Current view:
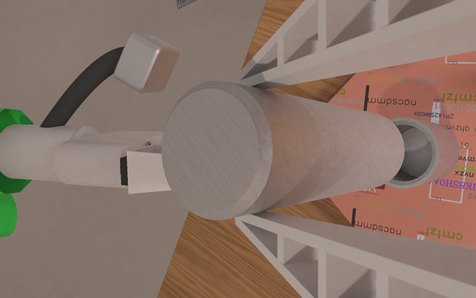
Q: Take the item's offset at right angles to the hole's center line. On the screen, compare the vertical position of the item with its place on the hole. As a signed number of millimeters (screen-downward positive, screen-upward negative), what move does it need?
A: +2.3 mm
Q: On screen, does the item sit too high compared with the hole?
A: Yes
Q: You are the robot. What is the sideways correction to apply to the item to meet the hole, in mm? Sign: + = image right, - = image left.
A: -6.9 mm
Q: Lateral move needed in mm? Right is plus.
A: -6.9 mm
